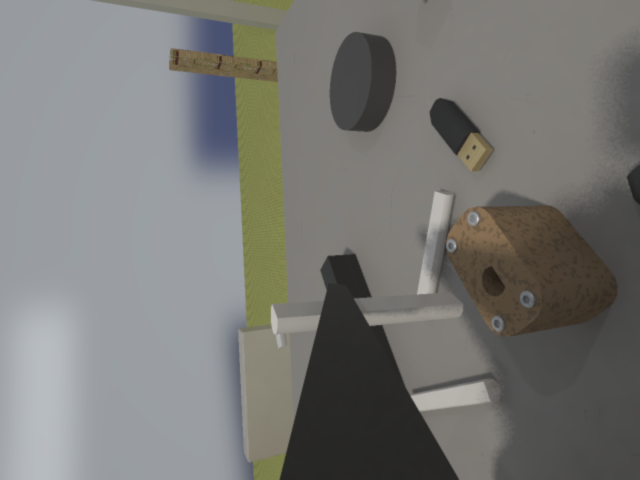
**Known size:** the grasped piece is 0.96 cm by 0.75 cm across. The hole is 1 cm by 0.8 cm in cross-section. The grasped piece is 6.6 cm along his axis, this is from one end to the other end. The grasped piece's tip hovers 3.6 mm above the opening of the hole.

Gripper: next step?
Swing the grasped piece's tail end 2° toward the bottom of the picture and 3° toward the viewer, pivoting on its tip. Roll it 27° clockwise, as seen from its tail end. Shift the grasped piece 6 mm toward the top of the picture and 16 mm toward the viewer. Then push it straight in.
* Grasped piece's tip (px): (454, 304)
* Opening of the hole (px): (493, 281)
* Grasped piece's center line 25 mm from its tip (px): (392, 309)
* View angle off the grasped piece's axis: 53°
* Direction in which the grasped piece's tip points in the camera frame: [0.95, -0.02, 0.32]
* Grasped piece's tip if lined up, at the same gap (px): (484, 282)
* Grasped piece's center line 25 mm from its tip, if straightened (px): (395, 312)
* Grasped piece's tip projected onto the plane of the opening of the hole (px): (462, 303)
